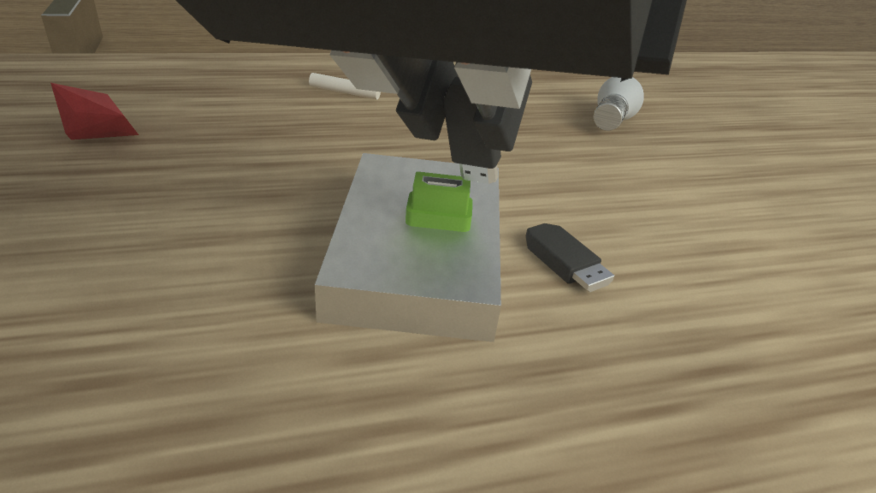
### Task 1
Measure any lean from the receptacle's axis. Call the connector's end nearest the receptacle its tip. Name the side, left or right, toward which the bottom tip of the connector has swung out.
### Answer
right
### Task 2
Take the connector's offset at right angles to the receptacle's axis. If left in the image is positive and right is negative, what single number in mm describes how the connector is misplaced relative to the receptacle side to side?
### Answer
-13.5 mm
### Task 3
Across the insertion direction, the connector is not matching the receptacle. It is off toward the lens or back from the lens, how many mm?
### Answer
Toward the lens, 2.2 mm.
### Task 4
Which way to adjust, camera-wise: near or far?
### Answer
Far.
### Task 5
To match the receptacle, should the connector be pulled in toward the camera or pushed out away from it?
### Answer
Pushed out
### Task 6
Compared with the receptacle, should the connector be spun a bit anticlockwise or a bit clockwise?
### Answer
anticlockwise
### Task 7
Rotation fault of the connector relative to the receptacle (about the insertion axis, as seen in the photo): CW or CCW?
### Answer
CW
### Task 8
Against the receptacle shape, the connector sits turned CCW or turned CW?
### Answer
CW
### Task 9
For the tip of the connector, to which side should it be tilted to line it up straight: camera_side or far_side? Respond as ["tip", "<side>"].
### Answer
["tip", "camera_side"]
